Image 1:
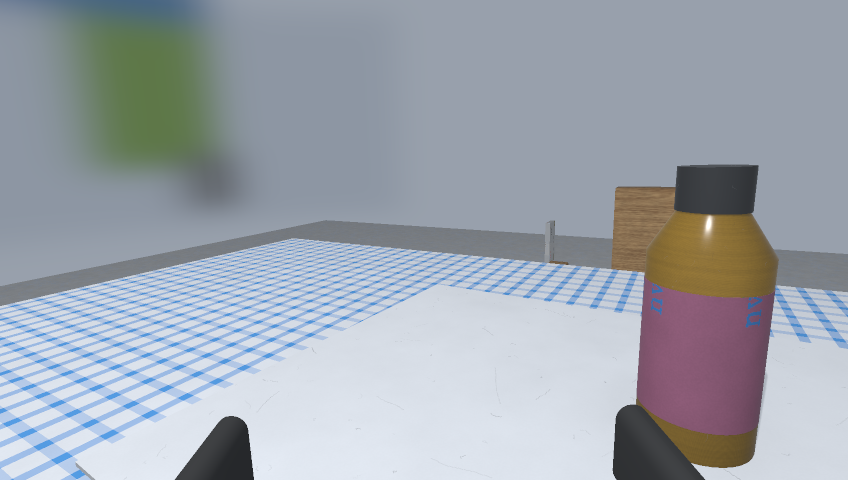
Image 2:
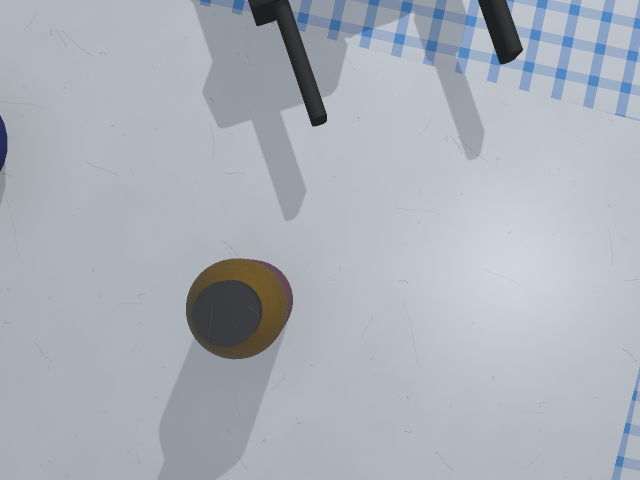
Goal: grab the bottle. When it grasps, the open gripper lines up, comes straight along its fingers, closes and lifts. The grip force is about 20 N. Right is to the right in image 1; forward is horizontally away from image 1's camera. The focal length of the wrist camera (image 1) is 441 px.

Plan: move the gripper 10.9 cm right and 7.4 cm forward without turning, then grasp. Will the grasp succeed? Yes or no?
Yes
